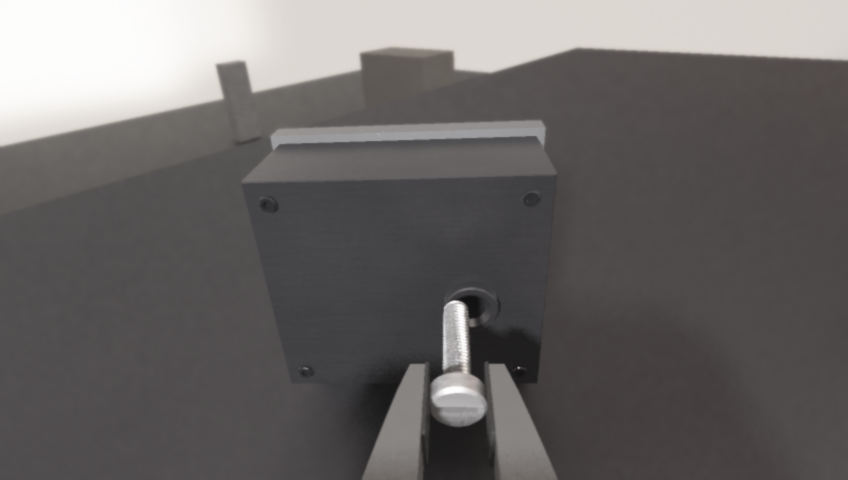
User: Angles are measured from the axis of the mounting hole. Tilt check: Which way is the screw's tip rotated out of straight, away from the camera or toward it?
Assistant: The tip is rotated 4° toward the camera.
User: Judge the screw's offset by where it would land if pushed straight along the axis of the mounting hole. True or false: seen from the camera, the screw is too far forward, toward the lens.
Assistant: True
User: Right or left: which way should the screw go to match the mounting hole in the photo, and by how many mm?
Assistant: Right, 4 mm
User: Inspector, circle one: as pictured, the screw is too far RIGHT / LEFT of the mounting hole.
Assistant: Left
